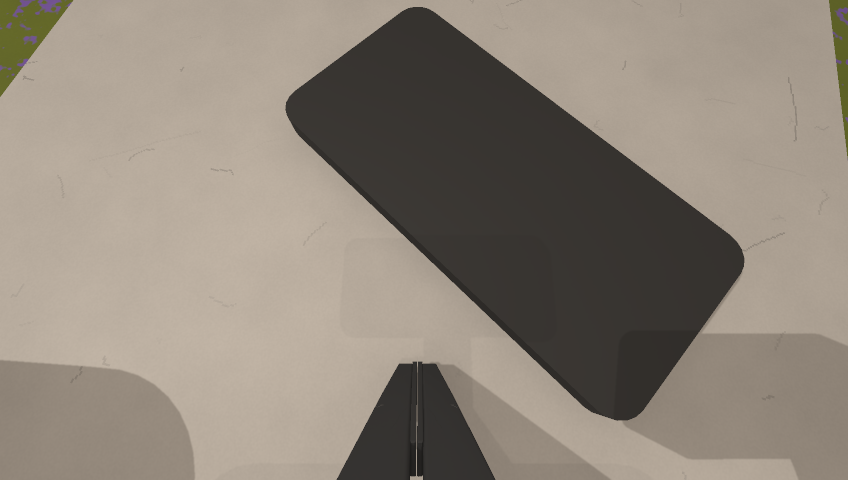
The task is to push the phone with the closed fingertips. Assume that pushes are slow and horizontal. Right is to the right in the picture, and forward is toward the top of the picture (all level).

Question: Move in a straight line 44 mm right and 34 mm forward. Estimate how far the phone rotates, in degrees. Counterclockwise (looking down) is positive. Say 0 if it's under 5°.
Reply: 18

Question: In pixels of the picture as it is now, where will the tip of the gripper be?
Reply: (550, 267)

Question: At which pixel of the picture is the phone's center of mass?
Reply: (498, 181)

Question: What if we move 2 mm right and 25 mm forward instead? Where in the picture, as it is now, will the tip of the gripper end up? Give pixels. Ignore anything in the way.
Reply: (424, 293)

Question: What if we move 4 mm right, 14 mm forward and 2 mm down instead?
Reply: (429, 328)
